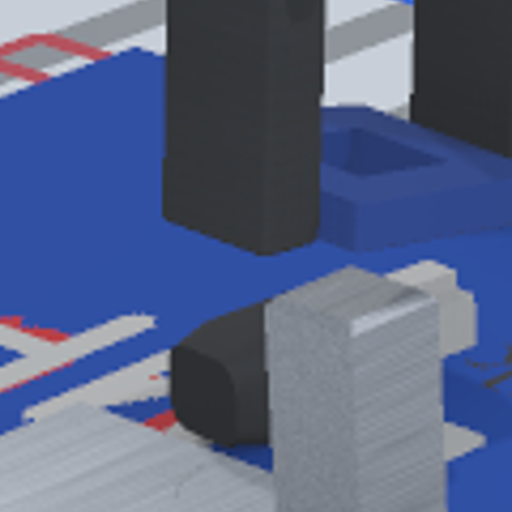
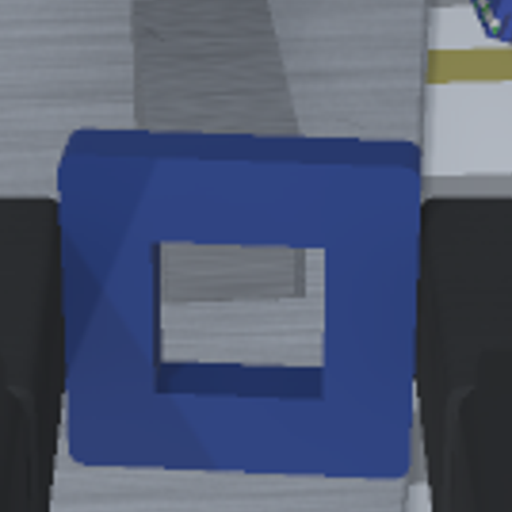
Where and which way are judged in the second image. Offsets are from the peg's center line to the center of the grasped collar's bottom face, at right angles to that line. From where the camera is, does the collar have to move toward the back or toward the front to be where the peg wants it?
back
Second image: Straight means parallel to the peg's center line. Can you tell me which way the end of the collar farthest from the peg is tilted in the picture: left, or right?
Left
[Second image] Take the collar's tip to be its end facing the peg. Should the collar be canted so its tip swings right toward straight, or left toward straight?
Left
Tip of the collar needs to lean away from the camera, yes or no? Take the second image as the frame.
No
